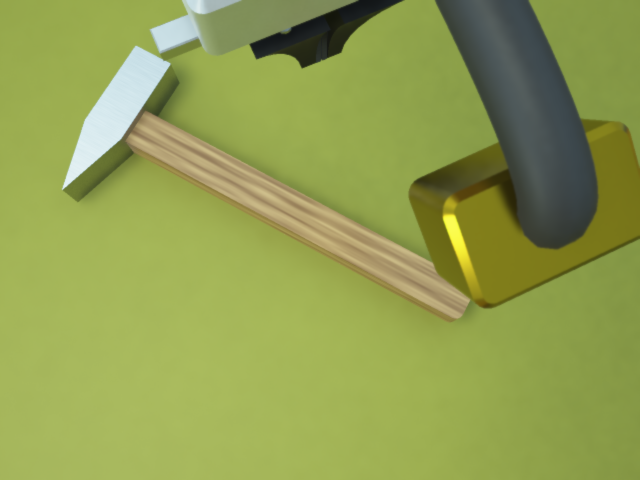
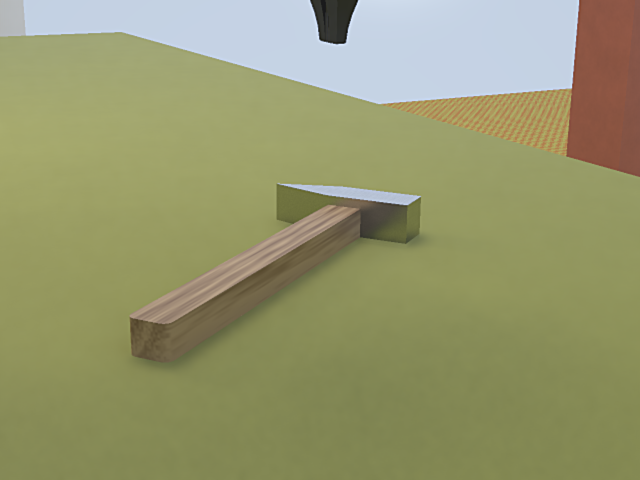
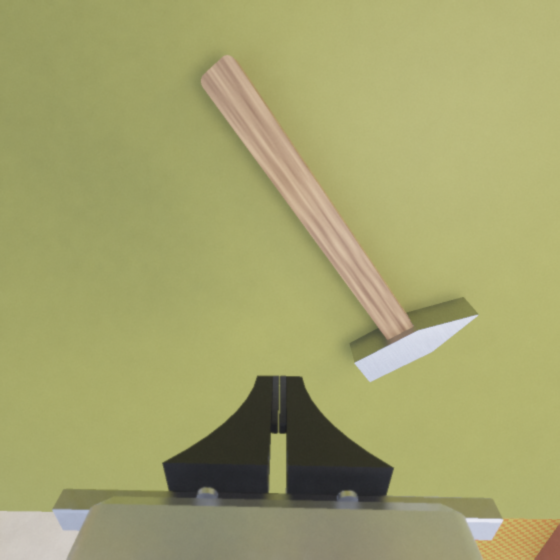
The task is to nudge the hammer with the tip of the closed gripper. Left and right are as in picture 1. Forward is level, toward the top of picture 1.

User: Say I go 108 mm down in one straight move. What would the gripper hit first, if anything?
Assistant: Nothing
